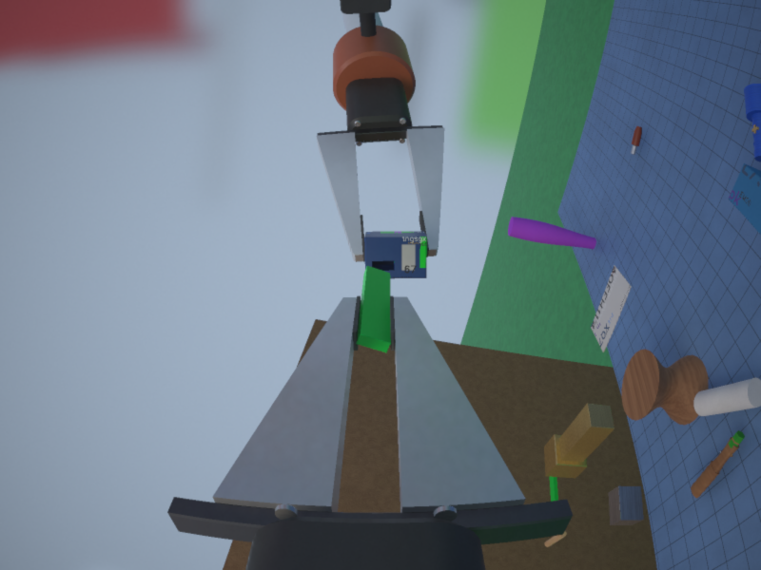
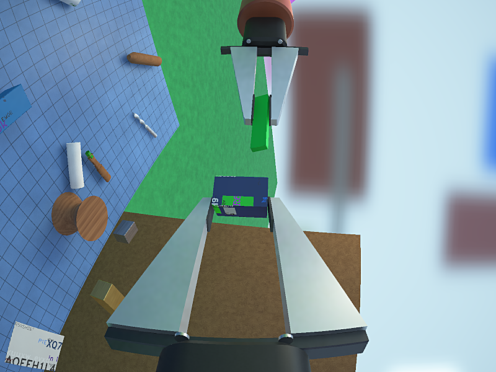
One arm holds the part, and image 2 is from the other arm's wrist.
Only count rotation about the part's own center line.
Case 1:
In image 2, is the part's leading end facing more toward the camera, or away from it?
Toward

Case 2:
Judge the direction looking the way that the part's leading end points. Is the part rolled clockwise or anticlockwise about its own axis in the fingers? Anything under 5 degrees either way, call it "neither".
Clockwise

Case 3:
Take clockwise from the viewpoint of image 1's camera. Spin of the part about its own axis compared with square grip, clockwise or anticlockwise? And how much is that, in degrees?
20 degrees clockwise

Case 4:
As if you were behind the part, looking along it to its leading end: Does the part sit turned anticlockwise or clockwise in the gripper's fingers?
Clockwise

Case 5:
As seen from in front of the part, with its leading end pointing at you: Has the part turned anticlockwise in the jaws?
Yes
